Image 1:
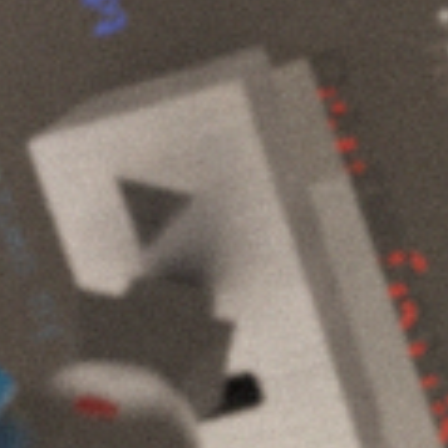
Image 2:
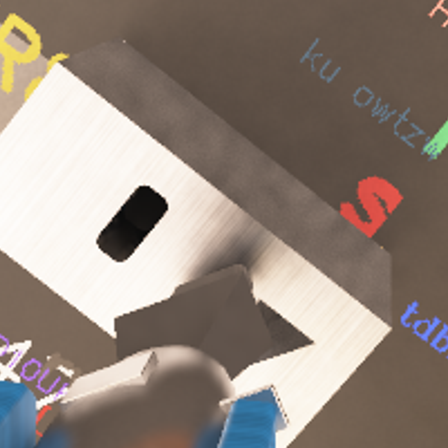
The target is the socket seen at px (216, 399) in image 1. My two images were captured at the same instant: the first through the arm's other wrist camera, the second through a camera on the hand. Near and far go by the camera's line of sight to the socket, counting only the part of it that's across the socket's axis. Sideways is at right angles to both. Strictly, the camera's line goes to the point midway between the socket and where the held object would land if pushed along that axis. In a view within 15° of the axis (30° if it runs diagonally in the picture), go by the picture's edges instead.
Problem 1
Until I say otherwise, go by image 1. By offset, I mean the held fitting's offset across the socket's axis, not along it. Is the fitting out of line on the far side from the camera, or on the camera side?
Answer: On the camera side, 10.9 mm.

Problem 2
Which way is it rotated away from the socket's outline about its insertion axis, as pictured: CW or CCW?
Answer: CW

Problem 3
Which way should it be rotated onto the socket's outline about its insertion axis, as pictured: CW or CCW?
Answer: CCW

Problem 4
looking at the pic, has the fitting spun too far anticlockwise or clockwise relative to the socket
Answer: clockwise

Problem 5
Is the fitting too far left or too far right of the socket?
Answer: left

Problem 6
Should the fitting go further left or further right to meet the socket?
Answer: right
